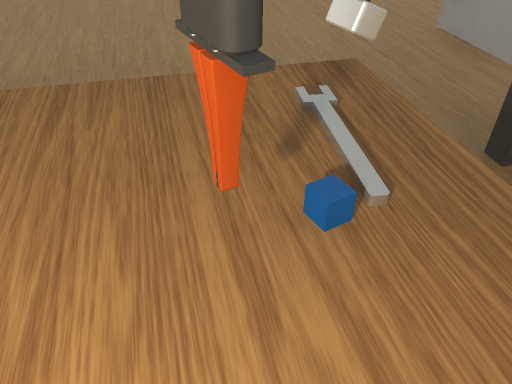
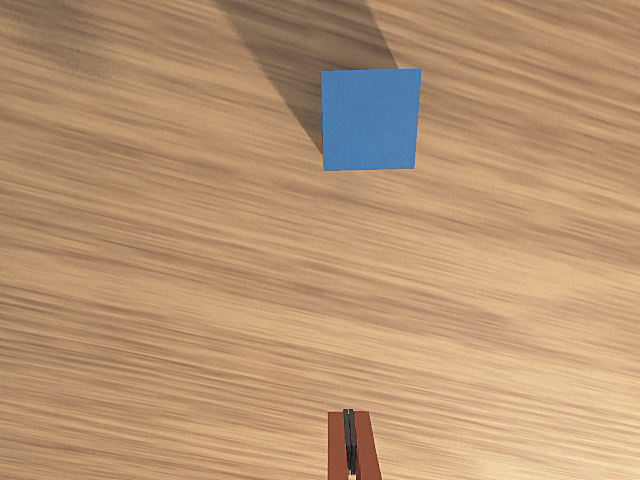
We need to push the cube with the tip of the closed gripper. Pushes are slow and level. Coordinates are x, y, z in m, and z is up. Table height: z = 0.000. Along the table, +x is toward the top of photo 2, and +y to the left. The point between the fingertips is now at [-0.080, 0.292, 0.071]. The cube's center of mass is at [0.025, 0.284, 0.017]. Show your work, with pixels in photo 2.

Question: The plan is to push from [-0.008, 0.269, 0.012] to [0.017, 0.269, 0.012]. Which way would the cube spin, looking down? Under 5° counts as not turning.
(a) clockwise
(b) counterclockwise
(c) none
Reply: Center of mass: [364, 118]
Path: [393, 194] to [396, 139]
Looking along the push, its line passes 0.014 m right of the center of mass.
Pushing on the right turns it counterclockwise.
Answer: b
